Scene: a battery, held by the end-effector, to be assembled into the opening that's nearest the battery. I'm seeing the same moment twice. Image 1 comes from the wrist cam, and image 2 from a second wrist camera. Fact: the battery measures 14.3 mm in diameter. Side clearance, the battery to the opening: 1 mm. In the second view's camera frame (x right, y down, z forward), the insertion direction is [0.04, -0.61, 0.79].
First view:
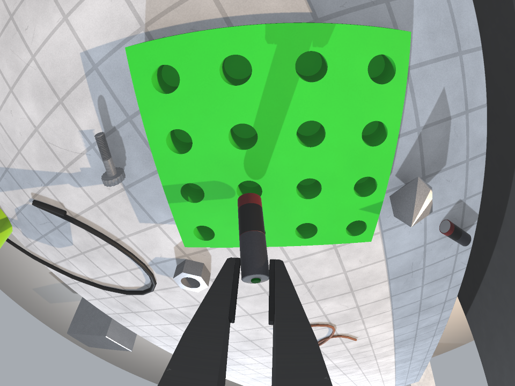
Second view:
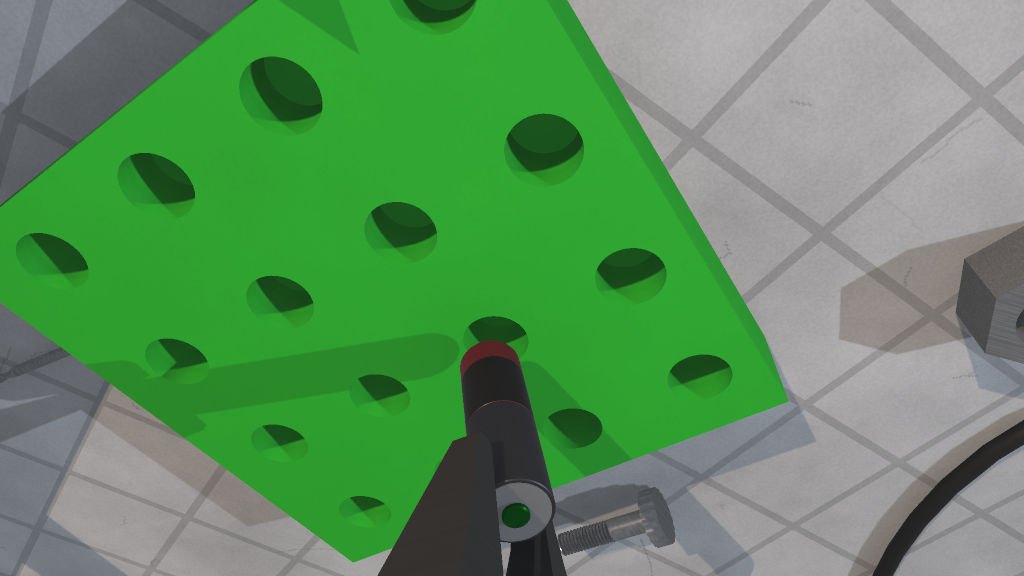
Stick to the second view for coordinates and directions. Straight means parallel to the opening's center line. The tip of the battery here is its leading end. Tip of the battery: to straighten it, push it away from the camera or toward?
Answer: Toward
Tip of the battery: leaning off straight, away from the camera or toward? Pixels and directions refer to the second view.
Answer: Away
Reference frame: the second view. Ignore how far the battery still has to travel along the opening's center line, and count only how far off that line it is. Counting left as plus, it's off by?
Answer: 0.8 mm
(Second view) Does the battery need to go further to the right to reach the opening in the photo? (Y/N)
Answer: Y
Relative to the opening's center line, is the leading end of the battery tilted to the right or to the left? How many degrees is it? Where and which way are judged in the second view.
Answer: left, 8°
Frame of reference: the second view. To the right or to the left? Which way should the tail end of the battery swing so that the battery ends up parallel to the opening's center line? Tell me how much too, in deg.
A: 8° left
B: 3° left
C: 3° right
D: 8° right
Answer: A
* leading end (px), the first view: [249, 199]
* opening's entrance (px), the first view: [249, 191]
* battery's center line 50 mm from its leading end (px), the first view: [255, 279]
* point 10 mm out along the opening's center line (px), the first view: [248, 201]
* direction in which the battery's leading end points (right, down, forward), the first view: [-0.08, -0.78, 0.62]
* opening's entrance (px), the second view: [495, 341]
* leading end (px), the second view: [490, 366]
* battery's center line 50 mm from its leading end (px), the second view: [515, 513]
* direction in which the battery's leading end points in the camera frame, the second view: [-0.12, -0.41, 0.90]
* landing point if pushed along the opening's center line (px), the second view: [492, 340]
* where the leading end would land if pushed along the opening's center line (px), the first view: [250, 190]
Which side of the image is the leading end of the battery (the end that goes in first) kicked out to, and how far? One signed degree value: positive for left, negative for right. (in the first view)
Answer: 8°
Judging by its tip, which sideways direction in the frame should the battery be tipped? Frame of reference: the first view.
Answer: Right
